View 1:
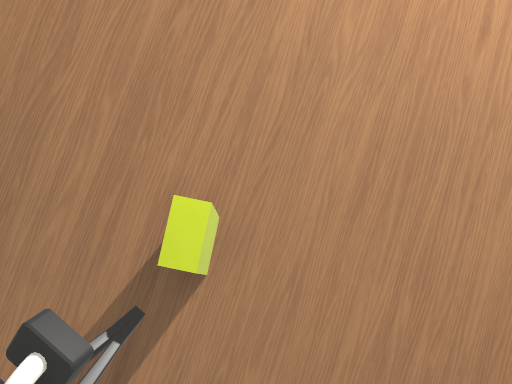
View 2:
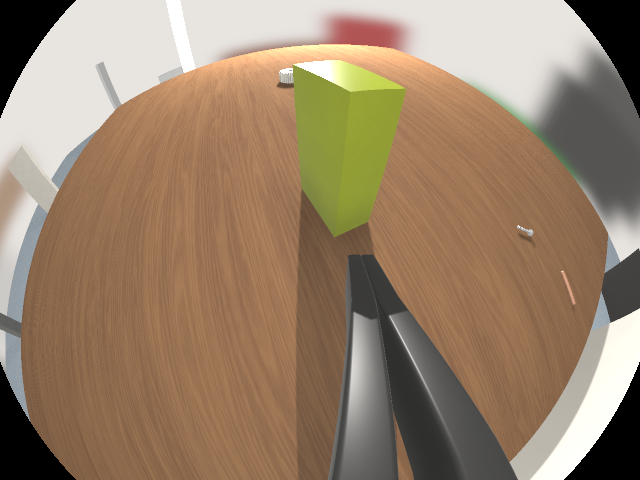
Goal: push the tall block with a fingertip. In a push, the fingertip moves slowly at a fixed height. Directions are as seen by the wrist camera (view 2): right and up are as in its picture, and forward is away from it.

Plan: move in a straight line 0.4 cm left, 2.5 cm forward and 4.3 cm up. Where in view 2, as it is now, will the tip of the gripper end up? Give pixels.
[342, 183]

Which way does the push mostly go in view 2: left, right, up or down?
up

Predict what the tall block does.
It slides along with almost no turn.

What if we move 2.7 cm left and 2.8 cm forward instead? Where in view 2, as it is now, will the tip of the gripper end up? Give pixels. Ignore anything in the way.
[297, 266]

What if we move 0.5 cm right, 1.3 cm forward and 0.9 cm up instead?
[364, 250]

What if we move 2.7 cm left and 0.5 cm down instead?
[292, 285]

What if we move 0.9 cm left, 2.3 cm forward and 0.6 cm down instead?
[332, 279]
